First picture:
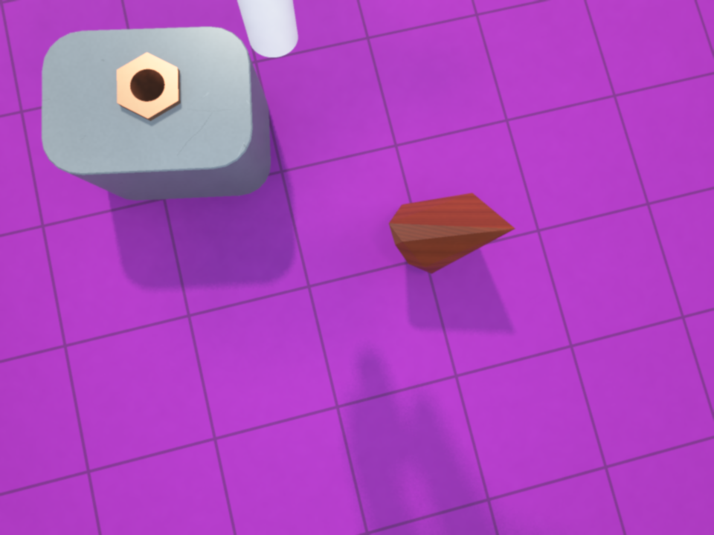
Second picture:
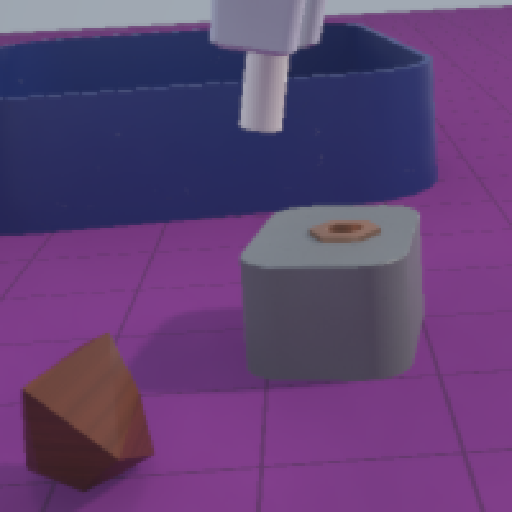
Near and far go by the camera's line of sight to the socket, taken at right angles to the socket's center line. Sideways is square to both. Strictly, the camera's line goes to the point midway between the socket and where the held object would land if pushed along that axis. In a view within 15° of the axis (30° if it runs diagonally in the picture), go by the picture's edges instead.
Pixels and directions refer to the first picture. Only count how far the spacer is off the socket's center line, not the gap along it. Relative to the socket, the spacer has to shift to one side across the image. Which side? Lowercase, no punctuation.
left
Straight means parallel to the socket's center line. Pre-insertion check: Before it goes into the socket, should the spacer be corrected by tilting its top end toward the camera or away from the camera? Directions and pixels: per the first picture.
Its top end should be tilted 8° toward the camera.
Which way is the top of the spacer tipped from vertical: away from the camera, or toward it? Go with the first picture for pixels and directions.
away
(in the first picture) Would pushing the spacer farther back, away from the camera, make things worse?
No
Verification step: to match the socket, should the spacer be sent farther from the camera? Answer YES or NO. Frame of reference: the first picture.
YES
